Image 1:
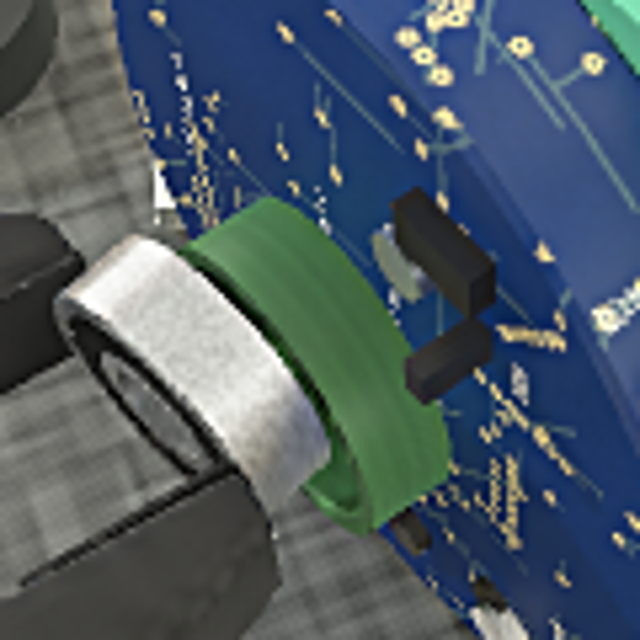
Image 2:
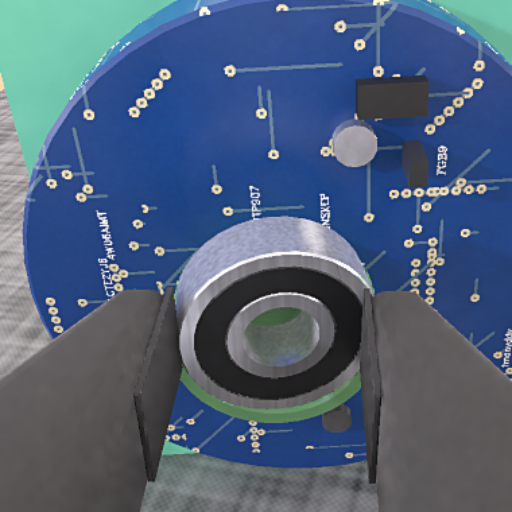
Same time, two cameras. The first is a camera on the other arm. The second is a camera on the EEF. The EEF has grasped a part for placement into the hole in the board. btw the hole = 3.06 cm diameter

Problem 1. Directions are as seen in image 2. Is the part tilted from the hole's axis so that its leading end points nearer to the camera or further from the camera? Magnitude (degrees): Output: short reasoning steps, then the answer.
If it were straight, the part would be seen about 35° from end-on
It's seen about 38° from end-on
Its rear end leans 38 - 35 = 3° further from the camera, so its leading end points nearer to the camera
Answer: nearer, 3 degrees

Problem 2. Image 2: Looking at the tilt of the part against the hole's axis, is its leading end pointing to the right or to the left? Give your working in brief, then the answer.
Leading end at (272, 298)
10 mm back along its center line: (282, 340)
If it were straight, that would be at (272, 338)
The difference has a component of 9.7 px to the right
At about 6.96 px/mm, that's 9.7 / 6.96 = 1.4 mm
Its rear end leans asin(1.4 / 10) = 8° that way, so its leading end points to the left
Answer: left

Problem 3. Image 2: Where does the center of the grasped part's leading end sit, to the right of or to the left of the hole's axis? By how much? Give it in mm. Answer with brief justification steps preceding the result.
Leading end at (272, 298), hole at (275, 344)
Gap along the axis ≈ 4.2 mm
Pushed straight in, it lands at (272, 283)
Its miss has a component of 2.6 px to the left
Scale that way ≈ 6.07 px/mm
Offset = 2.6 / 6.07 = 0.4 mm
Answer: left, 0.4 mm

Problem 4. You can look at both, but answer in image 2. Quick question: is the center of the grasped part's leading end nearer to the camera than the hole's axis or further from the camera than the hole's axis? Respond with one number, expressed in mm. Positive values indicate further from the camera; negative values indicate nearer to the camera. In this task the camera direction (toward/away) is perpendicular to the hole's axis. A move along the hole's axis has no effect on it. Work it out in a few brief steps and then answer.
Image 2: leading end at (272, 298), hole at (275, 344)
Image 1: leading end at (225, 354), hole at (271, 396)
Let g be the gap along the axis, d the offset away from image 2's camera, and s the offset to the right in image 2
s ≈ -0.4 mm
In image 2 it looks -7.2 mm out along the axis: 0.62 g + 0.78 d = -7.2
In image 1 it looks 1.5 mm out along the axis: 0.97 g + 0.21 d - 0.1 s = 1.5
Solving: g = 4.2 mm, d = -12.6 mm
Answer: -12.6

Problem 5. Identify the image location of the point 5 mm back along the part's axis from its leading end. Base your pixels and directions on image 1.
(189, 386)

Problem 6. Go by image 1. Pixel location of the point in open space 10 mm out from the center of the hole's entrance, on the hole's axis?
(195, 446)

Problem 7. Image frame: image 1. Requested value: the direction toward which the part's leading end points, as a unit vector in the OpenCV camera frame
[0.69, -0.68, 0.26]

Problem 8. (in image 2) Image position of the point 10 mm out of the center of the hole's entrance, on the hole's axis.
(275, 384)

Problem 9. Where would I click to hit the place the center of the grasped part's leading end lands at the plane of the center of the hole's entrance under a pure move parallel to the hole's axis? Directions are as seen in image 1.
(259, 332)

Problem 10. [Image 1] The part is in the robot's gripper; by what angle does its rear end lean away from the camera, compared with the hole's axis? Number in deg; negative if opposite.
-1

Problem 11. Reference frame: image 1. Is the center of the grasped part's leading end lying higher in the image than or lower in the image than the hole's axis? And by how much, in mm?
higher, 6.1 mm
